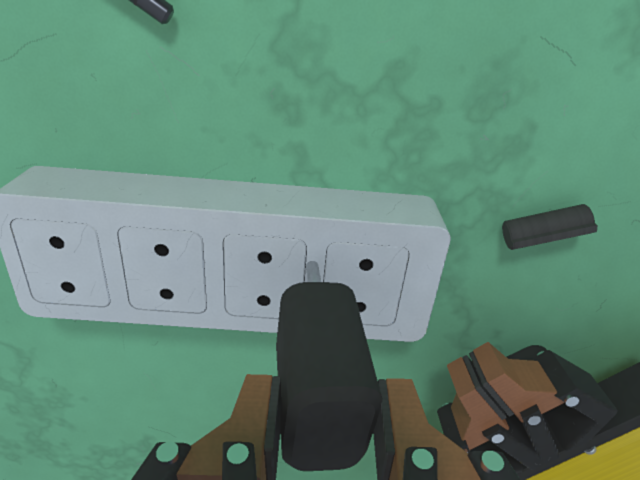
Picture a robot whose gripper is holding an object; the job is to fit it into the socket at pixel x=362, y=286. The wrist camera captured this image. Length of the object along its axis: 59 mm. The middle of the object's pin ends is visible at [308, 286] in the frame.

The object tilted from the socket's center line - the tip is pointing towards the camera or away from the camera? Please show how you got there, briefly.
If it were straight, the object would be seen about 37° from end-on
It's seen about 41° from end-on
Its tail end leans 41 - 37 = 4° away from the camera, so its tip points towards the camera
=> Towards
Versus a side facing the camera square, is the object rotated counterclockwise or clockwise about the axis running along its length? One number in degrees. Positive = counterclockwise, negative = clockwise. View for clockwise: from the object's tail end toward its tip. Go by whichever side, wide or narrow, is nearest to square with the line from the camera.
-13
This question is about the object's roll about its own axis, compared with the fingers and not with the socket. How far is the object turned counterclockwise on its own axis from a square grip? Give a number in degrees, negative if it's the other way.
-5
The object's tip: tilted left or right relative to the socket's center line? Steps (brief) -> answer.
Tip at [308, 286]
50 mm back along its center line: [326, 408]
If it were straight, that would be at [303, 400]
The difference has a component of 22.7 px right
At about 3.77 px/mm, that's 22.7 / 3.77 = 6.0 mm
Its tail end leans asin(6.0 / 50) = 7° that way, so its tip points left
=> Left
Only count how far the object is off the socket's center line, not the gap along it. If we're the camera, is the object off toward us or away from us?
toward us
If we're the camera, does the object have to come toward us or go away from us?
away from us
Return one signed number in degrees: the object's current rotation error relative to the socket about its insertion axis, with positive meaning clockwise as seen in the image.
2
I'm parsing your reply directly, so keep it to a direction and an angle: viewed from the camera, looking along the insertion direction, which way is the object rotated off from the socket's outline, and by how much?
clockwise 2°
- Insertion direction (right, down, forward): [0.01, -0.52, 0.86]
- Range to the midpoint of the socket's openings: 16.7 cm
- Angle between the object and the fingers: 7 deg
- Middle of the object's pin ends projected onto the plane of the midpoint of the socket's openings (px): [309, 283]
